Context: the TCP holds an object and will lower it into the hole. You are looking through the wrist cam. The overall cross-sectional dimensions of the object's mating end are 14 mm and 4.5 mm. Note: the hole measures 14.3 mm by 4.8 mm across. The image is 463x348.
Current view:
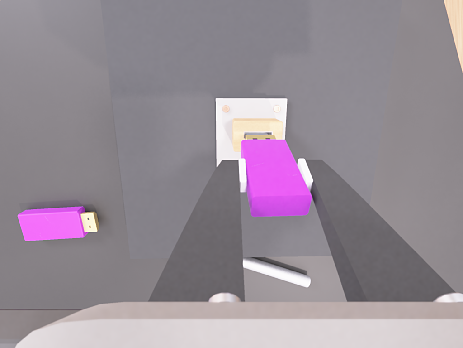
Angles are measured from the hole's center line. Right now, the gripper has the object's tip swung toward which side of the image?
Left

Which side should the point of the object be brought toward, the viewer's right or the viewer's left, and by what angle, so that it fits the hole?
The viewer's right, 2°

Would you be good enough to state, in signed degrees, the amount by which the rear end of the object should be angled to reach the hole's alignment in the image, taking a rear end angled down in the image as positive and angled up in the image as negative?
-18°
